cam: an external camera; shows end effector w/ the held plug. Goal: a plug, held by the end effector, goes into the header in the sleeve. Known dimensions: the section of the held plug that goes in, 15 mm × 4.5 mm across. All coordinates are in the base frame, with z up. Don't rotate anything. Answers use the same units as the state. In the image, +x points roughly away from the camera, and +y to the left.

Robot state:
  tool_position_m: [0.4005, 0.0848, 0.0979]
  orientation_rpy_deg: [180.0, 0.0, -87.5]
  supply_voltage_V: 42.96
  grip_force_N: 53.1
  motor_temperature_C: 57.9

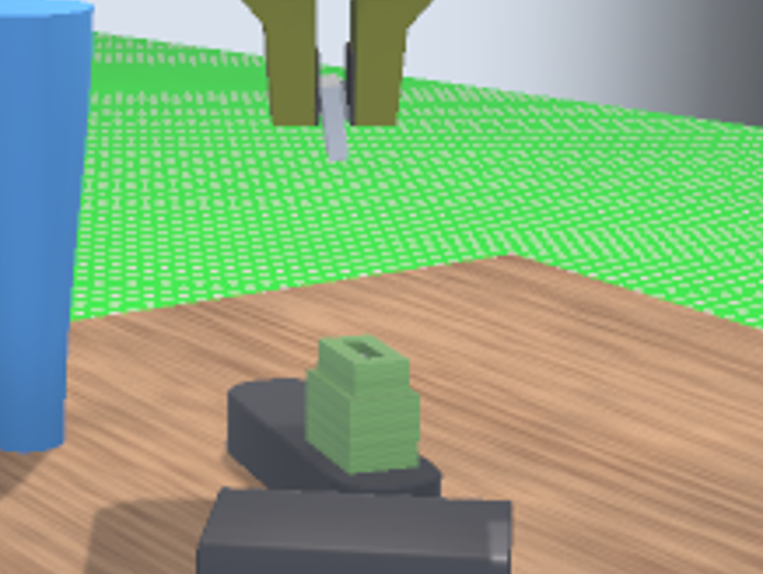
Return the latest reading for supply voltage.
42.96 V
